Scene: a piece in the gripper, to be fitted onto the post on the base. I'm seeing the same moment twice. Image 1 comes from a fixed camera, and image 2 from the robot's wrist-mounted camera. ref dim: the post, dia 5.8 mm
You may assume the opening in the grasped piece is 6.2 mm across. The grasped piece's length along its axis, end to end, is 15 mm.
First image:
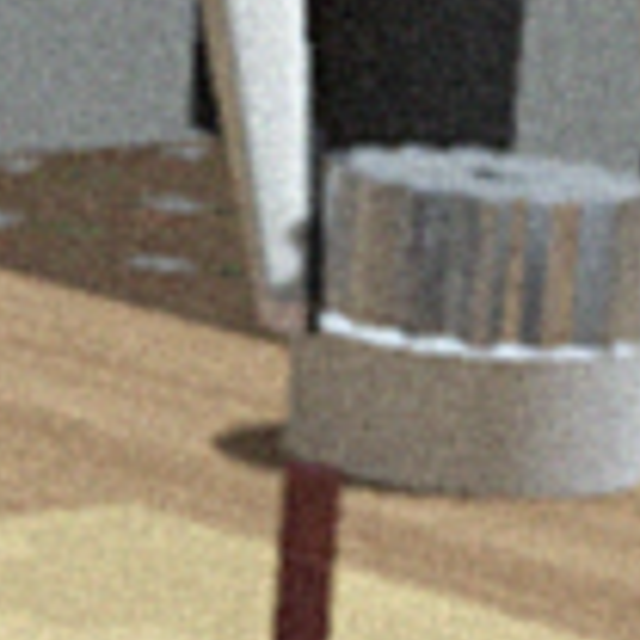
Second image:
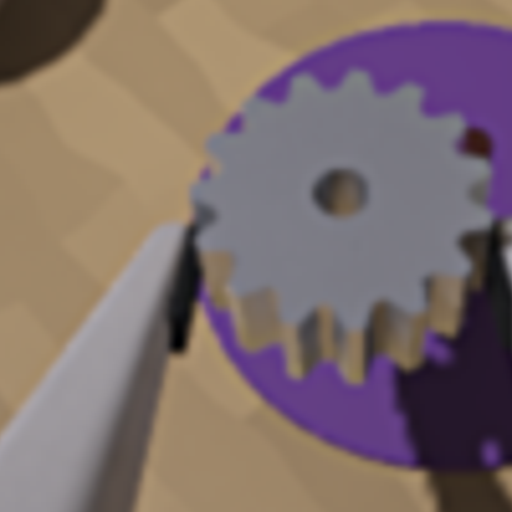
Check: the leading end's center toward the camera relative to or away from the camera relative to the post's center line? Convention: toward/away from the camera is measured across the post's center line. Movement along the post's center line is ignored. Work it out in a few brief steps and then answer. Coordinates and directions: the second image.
The second image: leading end at (343, 255), post at (472, 144)
The first image: leading end at (484, 322), post at (313, 467)
Let g be the gap along the axis, d the offset away from the second image's camera, and s the offset to the right in the second image
s ≈ -15.2 mm
In the second image it looks -15.0 mm out along the axis: 0.56 g + 0.83 d + 0.07 s = -15.0
In the first image it looks 15.5 mm out along the axis: 0.98 g - 0.2 d = 15.5
Solving: g = 10.9 mm, d = -24.1 mm
Answer: toward
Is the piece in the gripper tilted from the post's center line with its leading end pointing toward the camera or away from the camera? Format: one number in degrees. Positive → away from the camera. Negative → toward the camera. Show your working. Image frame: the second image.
Leading end at (343, 255)
10 mm back along its center line: (342, 213)
If it were straight, that would be at (342, 212)
The difference has a component of 1.0 px toward the camera
At about 7.76 px/mm, that's 1.0 / 7.76 = 0.1 mm
Its upper end leans asin(0.1 / 10) = 1° that way, so its leading end points away from the camera
Answer: 1
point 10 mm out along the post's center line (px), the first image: (321, 363)
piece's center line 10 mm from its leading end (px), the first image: (492, 221)
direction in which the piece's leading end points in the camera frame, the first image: [-0.07, 0.99, 0.08]
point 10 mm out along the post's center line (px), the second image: (477, 100)
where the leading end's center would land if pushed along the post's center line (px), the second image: (344, 296)
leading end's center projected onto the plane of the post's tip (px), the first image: (475, 431)
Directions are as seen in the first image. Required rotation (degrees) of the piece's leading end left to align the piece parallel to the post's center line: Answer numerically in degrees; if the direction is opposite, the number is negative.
0
